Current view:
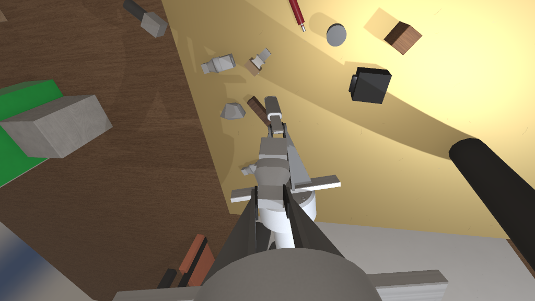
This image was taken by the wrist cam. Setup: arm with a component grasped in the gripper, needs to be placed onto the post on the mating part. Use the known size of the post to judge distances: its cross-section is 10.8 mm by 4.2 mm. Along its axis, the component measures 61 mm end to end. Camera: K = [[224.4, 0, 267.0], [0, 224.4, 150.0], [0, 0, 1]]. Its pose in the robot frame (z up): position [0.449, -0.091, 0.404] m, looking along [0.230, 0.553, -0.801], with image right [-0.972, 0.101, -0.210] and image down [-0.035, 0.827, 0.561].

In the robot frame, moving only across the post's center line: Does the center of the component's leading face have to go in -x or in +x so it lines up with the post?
-x
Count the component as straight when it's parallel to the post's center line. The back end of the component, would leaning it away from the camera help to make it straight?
No
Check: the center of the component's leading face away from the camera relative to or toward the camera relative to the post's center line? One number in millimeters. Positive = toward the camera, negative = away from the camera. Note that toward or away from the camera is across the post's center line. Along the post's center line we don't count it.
1.2
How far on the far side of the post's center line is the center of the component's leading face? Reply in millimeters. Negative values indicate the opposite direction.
-1.2
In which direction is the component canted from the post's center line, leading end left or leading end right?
right
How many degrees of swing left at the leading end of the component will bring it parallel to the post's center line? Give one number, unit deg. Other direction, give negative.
10
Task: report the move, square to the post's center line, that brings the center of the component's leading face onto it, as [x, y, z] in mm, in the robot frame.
[-5.8, 0.6, -1.6]
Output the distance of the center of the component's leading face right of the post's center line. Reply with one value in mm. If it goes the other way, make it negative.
-5.9
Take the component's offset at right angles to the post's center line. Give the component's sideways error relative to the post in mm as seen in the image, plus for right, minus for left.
-5.9 mm
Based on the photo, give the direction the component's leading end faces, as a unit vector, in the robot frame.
[0.13, -0.15, -0.98]
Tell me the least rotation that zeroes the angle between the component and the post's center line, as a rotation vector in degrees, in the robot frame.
[11, -9, 3]
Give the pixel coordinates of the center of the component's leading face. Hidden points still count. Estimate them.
[274, 144]
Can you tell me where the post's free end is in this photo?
[278, 132]
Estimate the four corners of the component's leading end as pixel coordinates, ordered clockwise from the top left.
[261, 136], [287, 137], [286, 151], [261, 150]
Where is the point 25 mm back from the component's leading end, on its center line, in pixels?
[272, 165]
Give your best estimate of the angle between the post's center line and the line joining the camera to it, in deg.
27
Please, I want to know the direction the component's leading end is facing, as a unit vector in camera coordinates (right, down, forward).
[0.07, -0.68, 0.73]
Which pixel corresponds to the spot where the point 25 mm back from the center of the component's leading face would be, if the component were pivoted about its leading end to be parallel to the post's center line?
[277, 160]
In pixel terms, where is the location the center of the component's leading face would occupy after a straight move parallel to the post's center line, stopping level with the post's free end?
[272, 132]
